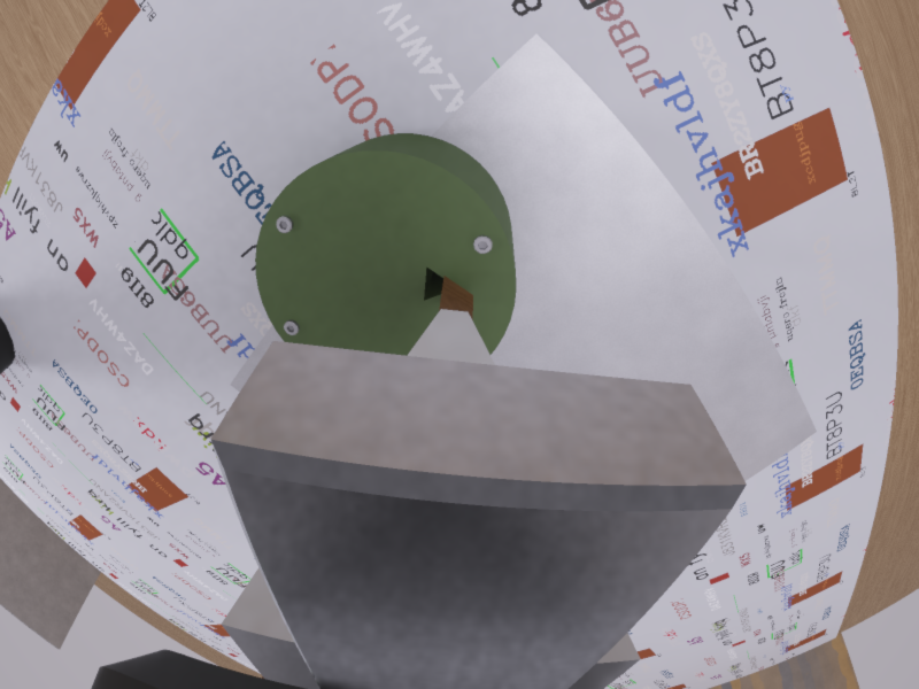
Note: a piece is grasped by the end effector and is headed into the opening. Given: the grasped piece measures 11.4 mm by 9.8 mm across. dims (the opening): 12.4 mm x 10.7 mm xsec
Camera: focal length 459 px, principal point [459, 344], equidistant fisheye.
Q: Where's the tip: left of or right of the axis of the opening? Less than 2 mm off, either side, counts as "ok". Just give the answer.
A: Right

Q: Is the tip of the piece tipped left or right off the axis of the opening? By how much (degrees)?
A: Left, 3 deg

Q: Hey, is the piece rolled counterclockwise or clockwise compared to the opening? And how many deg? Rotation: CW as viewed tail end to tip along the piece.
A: 0 deg

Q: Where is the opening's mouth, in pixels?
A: [436, 285]

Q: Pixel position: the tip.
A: [452, 292]

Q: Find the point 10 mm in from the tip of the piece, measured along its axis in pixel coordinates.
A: [451, 306]

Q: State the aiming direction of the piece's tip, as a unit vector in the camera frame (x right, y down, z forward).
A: [0.03, -0.53, 0.85]

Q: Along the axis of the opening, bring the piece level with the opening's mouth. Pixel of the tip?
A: [453, 288]

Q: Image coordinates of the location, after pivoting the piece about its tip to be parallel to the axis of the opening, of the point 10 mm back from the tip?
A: [449, 306]

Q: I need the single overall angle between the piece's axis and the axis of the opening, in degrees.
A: 3 deg
